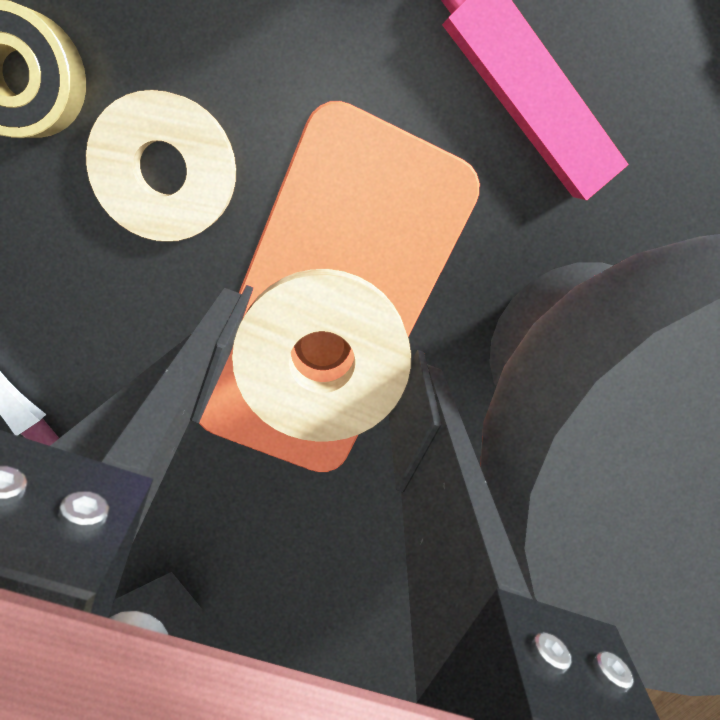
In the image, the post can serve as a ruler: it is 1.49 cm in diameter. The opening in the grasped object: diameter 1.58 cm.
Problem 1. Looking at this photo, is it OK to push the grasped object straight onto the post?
Yes. It's lined up and straight, so slide it straight on.
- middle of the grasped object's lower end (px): (322, 352)
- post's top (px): (322, 346)
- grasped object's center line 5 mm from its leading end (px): (322, 359)
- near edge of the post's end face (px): (323, 325)
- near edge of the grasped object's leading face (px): (326, 268)
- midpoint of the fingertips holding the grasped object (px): (324, 350)
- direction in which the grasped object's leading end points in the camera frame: [-0.03, -0.35, 0.94]
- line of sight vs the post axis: 19°
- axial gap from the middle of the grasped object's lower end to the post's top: 4.6 mm
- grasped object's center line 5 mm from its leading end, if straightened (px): (322, 359)
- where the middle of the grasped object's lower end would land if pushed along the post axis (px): (322, 346)
